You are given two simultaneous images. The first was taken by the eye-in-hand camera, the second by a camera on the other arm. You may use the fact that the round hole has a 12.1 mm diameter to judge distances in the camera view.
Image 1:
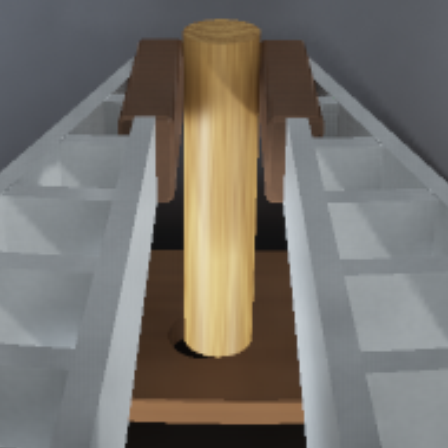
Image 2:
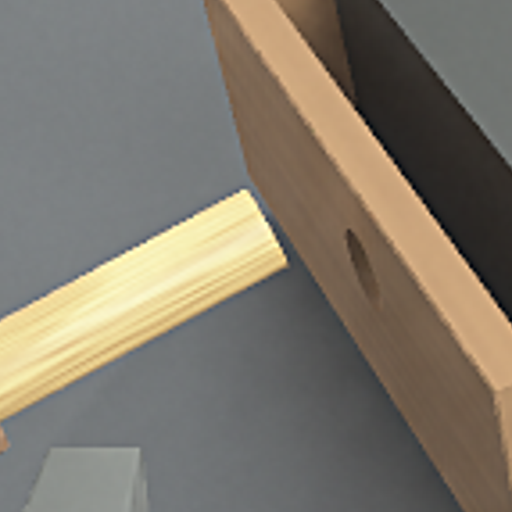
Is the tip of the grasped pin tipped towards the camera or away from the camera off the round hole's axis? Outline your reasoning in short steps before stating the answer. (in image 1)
If it were straight, the grasped pin would be seen about 42° from end-on
It's seen about 52° from end-on
Its rear end leans 52 - 42 = 10° away from the camera, so its tip points towards the camera
Answer: Towards

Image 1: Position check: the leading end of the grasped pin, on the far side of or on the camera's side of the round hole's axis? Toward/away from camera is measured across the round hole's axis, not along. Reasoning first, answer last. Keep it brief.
Image 1: tip at [218, 336], round hole at [200, 334]
Image 2: tip at [266, 227], round hole at [363, 270]
Let g be the gap along the axis, d the offset away from image 1's camera, and s the offset to the right in image 1
s ≈ 3.0 mm
In image 1 it looks -0.3 mm out along the axis: 0.67 g + 0.74 d - 0.01 s = -0.3
In image 2 it looks 9.8 mm out along the axis: 0.98 g + 0.11 d + 0.14 s = 9.8
Solving: g = 10.7 mm, d = -10.1 mm
Answer: Camera's side

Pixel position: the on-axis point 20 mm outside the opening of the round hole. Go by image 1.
[200, 259]

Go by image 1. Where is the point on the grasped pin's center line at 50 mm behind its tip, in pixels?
[221, 69]

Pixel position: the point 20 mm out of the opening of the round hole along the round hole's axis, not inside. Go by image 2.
[224, 322]

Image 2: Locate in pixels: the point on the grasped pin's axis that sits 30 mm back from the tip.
[63, 337]

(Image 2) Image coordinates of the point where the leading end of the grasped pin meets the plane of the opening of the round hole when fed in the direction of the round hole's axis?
[341, 199]

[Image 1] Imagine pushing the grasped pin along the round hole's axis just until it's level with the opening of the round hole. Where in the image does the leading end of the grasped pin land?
[217, 374]
